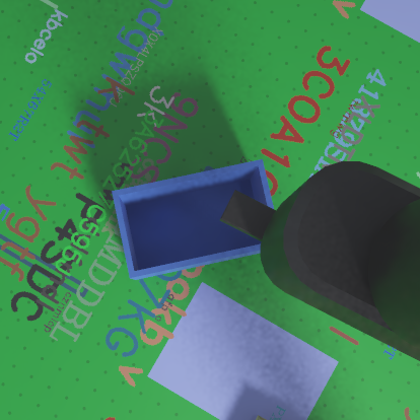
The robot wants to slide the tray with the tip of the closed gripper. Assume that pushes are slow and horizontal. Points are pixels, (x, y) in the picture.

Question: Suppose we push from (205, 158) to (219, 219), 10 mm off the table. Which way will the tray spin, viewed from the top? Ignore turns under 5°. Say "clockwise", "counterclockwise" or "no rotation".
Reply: clockwise
